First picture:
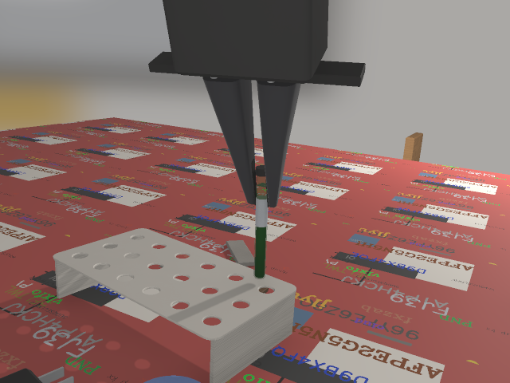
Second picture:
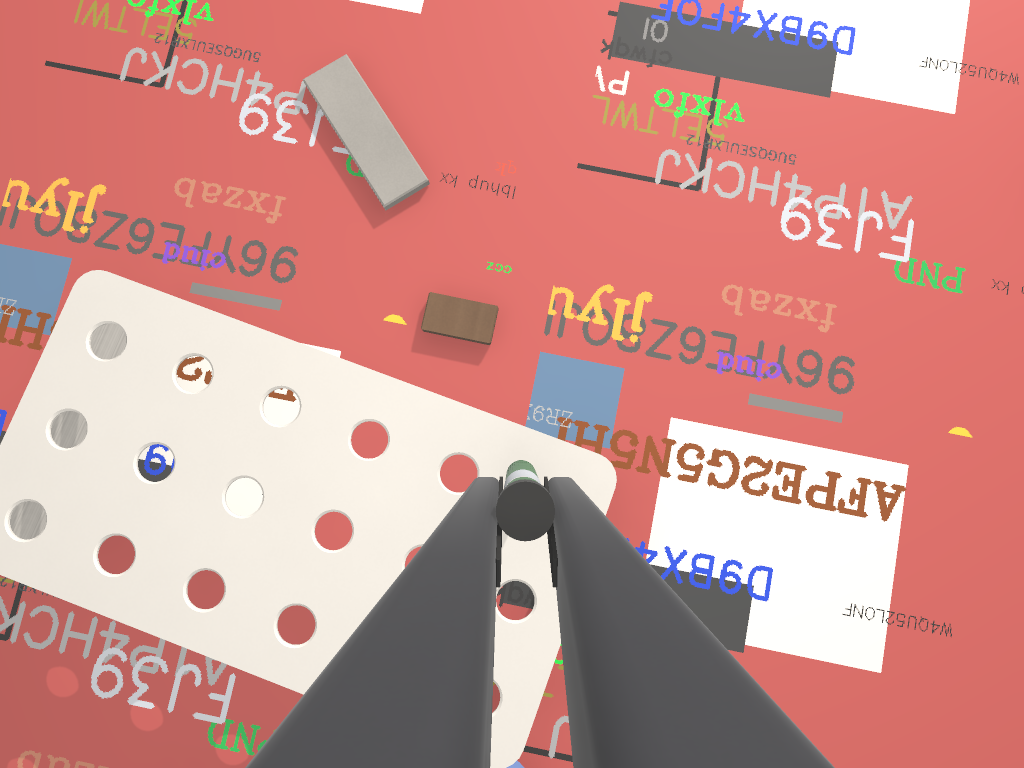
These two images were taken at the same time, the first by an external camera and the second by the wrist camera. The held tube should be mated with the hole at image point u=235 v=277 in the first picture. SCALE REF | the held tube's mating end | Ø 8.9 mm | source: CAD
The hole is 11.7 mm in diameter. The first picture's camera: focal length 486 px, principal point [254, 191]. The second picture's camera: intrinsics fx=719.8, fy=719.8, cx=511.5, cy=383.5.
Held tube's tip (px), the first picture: [259, 276]
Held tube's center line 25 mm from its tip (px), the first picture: [260, 247]
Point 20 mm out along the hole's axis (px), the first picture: [236, 253]
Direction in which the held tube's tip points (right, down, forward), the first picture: [-0.03, 0.94, 0.34]
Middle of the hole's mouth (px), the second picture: [458, 473]
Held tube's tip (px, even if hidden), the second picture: [521, 474]
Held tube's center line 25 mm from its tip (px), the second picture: [521, 481]
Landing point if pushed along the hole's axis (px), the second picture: [521, 474]
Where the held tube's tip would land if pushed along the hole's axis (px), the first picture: [259, 281]

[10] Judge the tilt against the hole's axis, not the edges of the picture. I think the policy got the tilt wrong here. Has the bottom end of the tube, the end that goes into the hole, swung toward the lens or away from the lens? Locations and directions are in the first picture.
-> away

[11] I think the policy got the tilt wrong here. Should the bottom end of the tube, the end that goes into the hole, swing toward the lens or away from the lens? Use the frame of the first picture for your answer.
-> toward

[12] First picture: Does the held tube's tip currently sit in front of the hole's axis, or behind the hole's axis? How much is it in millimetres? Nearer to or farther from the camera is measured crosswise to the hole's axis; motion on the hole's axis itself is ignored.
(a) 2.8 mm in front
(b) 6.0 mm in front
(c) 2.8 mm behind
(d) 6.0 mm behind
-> b

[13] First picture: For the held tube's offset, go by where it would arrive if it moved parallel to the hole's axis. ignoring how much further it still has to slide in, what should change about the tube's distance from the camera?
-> make it farther

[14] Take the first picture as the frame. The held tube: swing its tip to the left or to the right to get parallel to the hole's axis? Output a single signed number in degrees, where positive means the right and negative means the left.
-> -1

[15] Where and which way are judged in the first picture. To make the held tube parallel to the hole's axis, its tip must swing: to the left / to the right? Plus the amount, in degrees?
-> 1° left
